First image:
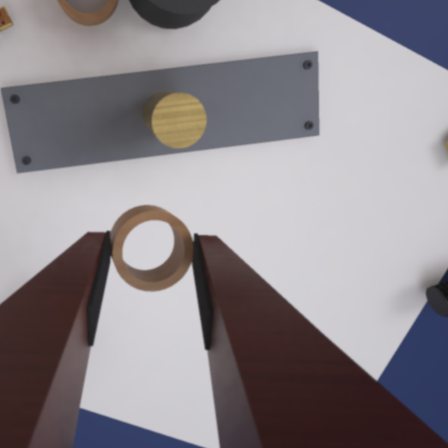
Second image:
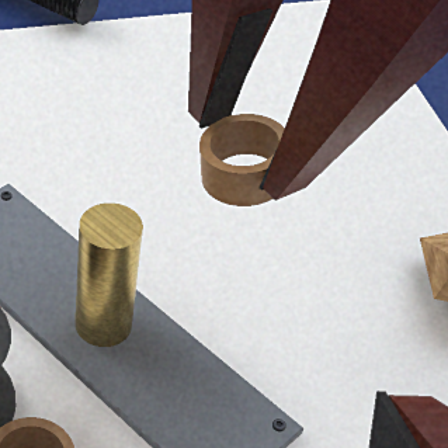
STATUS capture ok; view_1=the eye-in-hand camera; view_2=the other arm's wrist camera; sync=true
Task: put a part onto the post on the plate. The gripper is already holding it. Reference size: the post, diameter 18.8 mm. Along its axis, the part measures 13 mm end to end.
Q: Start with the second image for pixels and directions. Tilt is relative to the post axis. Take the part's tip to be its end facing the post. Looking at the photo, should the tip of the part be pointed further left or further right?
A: It should be pointed further left.

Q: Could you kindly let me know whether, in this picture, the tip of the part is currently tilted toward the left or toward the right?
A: The tip is tilted toward the right.
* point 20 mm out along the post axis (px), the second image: [114, 175]
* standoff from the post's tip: 7.6 mm
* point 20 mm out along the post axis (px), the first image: [189, 125]
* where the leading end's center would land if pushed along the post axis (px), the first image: [144, 234]

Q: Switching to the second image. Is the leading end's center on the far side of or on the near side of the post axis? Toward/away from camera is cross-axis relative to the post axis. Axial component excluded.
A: far side

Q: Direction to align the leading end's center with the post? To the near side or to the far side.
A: near side
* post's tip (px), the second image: [111, 225]

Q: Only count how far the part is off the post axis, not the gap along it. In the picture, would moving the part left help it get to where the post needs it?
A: Yes

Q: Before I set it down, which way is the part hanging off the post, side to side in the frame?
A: Right
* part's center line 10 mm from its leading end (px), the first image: [151, 249]
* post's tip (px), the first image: [179, 120]
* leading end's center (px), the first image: [146, 241]
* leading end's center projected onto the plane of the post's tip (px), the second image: [240, 194]
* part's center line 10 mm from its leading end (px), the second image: [244, 151]
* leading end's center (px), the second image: [244, 176]

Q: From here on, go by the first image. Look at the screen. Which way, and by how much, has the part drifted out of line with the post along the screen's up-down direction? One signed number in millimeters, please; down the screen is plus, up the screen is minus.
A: +40.4 mm
